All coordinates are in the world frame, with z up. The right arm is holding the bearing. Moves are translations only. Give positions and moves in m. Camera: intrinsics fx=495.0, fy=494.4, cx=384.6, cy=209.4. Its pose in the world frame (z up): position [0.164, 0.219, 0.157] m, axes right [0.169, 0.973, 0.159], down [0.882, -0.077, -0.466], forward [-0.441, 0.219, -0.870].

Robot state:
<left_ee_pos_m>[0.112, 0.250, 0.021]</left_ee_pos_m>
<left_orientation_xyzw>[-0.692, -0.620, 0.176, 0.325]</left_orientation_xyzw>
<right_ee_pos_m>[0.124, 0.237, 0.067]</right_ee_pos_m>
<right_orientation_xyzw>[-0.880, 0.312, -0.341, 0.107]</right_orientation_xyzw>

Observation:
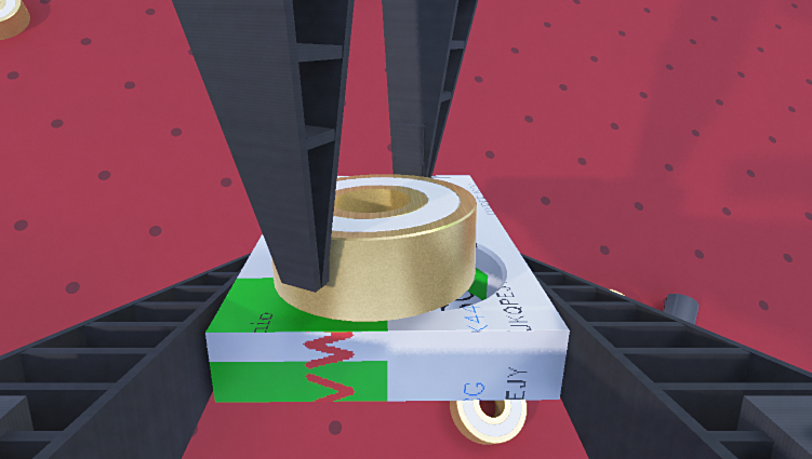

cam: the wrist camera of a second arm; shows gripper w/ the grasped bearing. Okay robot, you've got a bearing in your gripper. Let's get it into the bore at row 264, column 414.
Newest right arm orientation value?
[-0.880, 0.312, -0.341, 0.107]

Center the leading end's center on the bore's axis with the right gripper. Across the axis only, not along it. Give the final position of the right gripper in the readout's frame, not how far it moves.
[0.115, 0.250, 0.058]
